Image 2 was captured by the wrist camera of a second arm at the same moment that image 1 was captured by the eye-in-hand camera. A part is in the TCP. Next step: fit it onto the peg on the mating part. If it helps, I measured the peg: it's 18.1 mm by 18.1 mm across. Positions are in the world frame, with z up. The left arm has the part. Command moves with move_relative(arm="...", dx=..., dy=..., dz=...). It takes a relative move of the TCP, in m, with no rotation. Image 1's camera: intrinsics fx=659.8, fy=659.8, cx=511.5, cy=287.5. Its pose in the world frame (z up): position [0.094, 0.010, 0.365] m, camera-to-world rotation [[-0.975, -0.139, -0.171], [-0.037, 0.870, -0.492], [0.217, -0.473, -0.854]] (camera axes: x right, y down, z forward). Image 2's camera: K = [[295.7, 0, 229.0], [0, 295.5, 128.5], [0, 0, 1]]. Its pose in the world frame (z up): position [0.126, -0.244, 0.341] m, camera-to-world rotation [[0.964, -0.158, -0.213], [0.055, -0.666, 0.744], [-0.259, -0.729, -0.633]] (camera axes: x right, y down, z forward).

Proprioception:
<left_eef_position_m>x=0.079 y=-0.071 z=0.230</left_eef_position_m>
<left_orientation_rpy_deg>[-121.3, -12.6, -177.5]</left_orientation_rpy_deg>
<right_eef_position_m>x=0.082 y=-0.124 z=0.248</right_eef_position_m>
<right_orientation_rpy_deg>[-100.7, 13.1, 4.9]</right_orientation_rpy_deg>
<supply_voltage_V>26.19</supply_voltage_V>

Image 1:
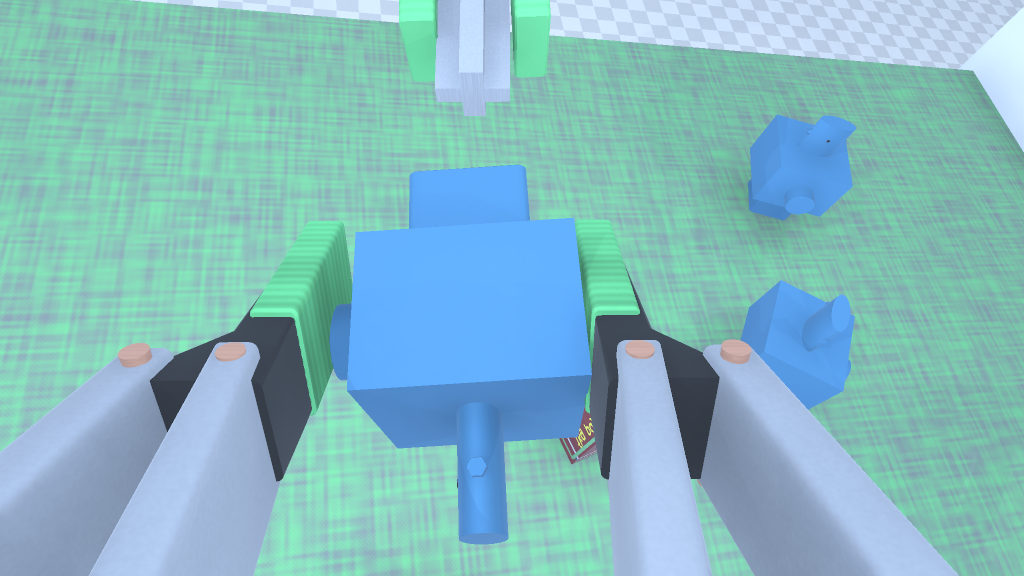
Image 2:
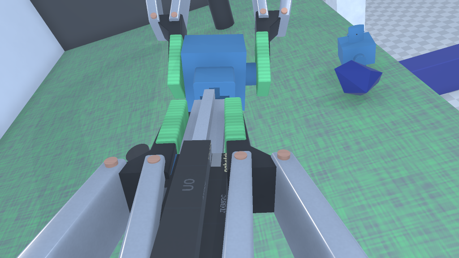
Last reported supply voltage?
26.19 V

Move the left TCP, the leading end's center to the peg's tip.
move_relative(arm="left", dx=0.003, dy=-0.022, dz=0.013)

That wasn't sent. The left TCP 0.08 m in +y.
move_relative(arm="left", dx=0.000, dy=0.080, dz=0.000)
